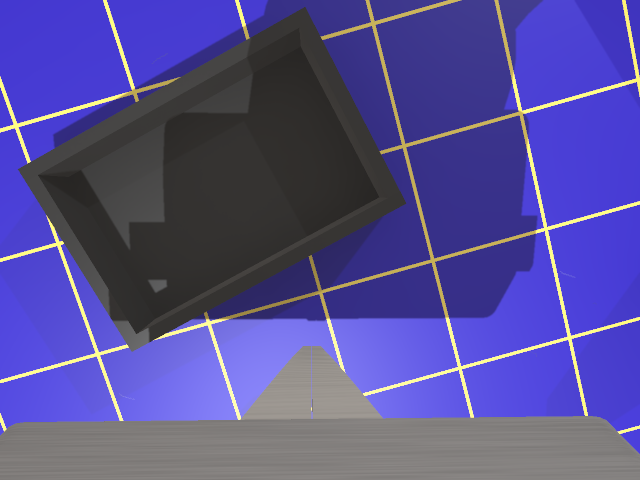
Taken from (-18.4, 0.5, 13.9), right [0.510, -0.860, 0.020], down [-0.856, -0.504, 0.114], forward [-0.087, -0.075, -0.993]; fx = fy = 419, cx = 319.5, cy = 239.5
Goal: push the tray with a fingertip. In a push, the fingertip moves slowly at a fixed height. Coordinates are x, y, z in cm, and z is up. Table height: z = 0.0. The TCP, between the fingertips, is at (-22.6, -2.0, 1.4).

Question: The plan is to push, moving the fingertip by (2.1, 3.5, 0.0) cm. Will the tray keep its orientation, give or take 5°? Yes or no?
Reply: Yes

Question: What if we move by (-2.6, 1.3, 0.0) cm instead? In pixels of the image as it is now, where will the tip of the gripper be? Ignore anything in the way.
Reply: (235, 400)

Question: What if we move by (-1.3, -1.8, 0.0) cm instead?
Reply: (339, 412)

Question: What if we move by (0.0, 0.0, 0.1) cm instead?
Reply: (311, 353)
